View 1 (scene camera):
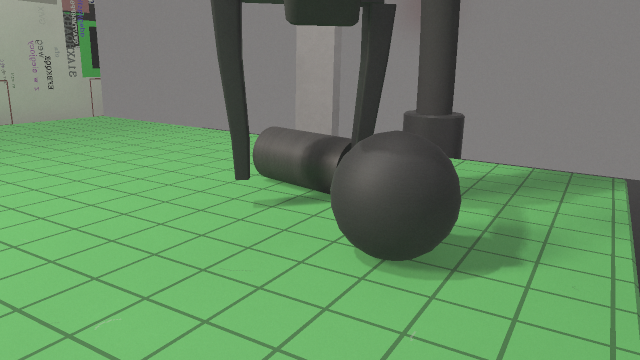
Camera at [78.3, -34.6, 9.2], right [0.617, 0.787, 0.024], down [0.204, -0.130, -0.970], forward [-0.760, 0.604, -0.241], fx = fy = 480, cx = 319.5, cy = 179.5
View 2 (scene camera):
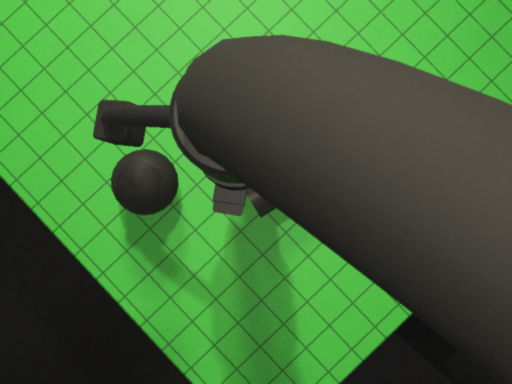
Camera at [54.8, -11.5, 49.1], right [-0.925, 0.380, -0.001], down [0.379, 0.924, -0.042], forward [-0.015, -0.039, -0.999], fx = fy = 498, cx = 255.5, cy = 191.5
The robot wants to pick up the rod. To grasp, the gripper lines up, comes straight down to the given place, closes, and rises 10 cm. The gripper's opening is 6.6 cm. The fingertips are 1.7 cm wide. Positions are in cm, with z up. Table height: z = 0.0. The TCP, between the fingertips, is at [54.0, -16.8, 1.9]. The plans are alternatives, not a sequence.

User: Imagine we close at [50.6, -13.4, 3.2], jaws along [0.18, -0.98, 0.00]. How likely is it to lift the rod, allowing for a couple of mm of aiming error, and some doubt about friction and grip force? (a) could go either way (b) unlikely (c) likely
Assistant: a

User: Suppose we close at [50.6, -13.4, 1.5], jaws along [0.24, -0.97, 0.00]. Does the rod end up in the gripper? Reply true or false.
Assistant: true
